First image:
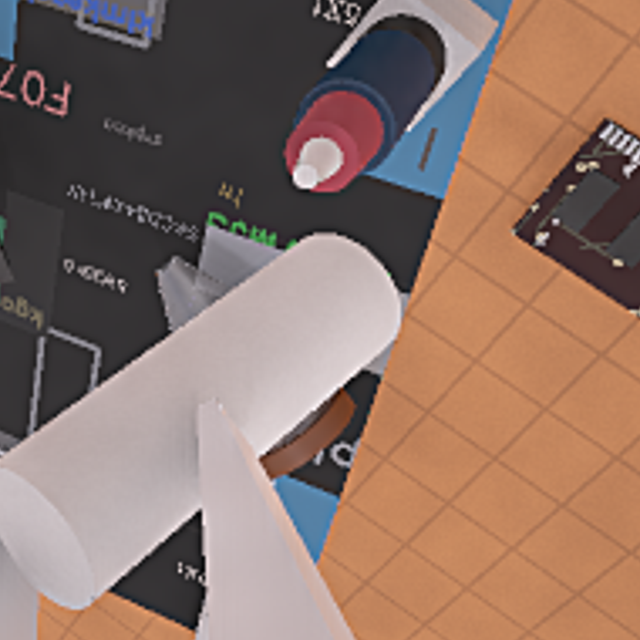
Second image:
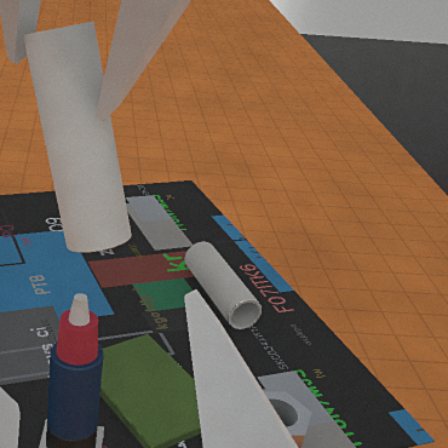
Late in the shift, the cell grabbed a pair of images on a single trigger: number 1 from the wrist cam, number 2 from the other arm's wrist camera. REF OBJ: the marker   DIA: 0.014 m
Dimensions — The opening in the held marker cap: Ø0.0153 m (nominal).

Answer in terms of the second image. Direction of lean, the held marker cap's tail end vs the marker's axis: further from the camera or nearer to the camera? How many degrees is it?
13° further
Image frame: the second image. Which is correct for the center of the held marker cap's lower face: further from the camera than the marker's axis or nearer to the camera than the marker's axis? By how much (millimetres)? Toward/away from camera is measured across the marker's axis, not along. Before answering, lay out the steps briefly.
The second image: leading end at [99, 241], marker at [80, 297]
The first image: leading end at [343, 293], marker at [305, 177]
Let g be the gap along the axis, d the offset away from the second image's camera, and s the offset to the right in the second image
s ≈ 4.3 mm
In the second image it looks 15.9 mm out along the axis: 0.82 g + 0.57 d - 0.01 s = 15.9
In the first image it looks 14.0 mm across the axis (right is positive): -1.0 d - 0.05 s = 14.0
Solving: g = 29.3 mm, d = -14.2 mm
So: 14.2 mm nearer
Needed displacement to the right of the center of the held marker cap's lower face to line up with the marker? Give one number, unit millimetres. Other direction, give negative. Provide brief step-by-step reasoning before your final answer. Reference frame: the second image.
Leading end at [99, 241], marker at [80, 297]
Gap along the axis ≈ 29.3 mm
Pushed straight on, it lands at [92, 324]
Its miss has a component of 13.8 px to the right
Scale that way ≈ 3.21 px/mm
Offset = 13.8 / 3.21 = 4.3 mm
So: -4.3
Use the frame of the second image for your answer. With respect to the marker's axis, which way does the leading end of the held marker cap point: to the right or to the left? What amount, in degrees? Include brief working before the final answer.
Leading end at [99, 241]
50 mm back along its center line: [64, 59]
If it were straight, that would be at [113, 65]
The difference has a component of 50.1 px to the left
At about 3.97 px/mm, that's 50.1 / 3.97 = 12.6 mm
Its tail end leans asin(12.6 / 50) = 15° that way, so its leading end points to the right
So: 15° right
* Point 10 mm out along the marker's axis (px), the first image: [286, 201]
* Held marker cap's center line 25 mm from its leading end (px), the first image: [226, 385]
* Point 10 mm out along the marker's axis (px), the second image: [82, 270]
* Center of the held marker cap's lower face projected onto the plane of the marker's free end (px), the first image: [394, 209]
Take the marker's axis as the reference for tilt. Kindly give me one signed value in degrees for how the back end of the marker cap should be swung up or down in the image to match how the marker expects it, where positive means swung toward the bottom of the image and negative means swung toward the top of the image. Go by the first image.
-7°
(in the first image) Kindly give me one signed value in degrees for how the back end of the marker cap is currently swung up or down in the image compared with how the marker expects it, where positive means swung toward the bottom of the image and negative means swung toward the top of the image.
+7°
